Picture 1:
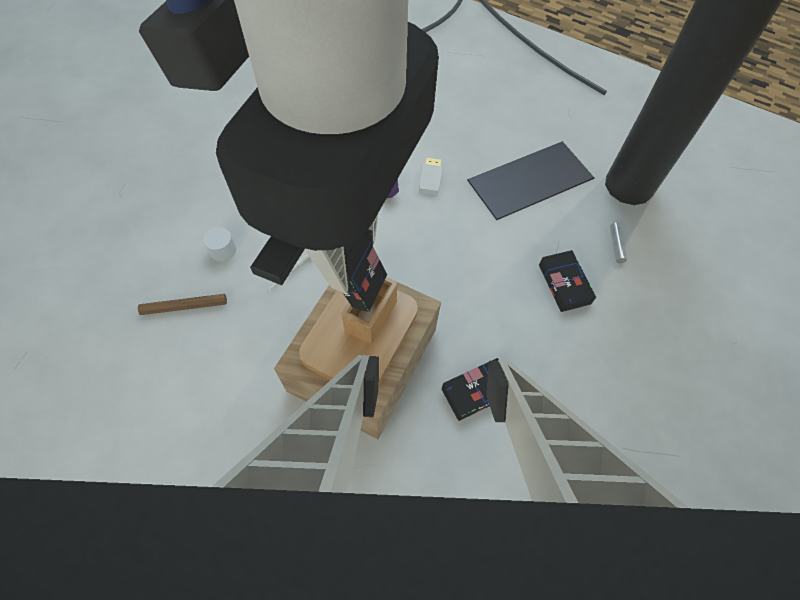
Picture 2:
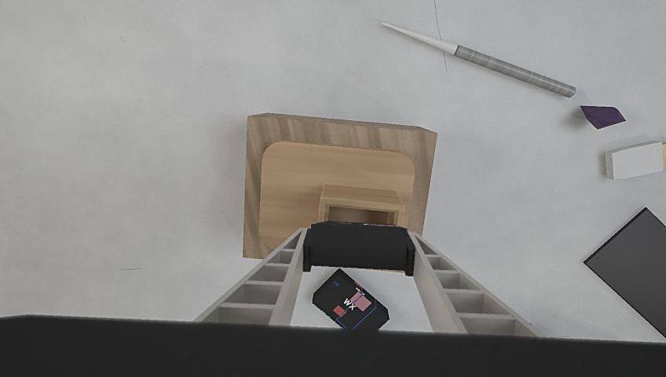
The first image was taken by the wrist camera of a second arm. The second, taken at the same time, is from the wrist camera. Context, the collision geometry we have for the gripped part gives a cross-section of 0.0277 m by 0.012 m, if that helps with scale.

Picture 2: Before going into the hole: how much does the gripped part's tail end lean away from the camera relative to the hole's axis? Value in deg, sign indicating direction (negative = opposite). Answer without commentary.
-17.2

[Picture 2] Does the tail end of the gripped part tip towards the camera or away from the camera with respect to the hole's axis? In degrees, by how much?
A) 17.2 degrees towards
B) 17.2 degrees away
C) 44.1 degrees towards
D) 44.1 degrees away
A

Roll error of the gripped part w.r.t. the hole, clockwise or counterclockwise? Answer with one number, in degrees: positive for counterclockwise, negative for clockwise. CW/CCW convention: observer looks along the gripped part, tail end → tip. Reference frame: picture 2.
3.4

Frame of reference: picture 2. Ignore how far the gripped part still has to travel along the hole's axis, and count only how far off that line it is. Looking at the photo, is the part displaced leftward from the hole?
Yes

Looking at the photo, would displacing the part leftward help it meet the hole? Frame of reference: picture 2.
No

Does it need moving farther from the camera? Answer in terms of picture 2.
No.

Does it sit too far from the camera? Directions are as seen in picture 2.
Yes.
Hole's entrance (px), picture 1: [369, 297]
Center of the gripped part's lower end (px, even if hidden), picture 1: [370, 291]
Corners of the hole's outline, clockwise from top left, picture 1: [371, 276], [389, 284], [368, 320], [349, 311]
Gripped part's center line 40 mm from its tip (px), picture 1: [348, 253]
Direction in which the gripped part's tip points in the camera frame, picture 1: [0.27, 0.52, 0.81]
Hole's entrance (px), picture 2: [360, 224]
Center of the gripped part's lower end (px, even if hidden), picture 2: [358, 237]
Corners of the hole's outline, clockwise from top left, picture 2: [328, 207], [395, 213], [391, 242], [326, 235]
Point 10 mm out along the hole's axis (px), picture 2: [361, 232]
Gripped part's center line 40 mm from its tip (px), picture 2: [358, 245]
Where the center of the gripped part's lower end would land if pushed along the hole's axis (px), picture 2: [357, 227]
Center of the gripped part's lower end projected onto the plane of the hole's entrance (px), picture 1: [371, 300]

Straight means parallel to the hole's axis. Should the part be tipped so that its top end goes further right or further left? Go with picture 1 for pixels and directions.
right

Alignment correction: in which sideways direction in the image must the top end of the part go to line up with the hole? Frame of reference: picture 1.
Right
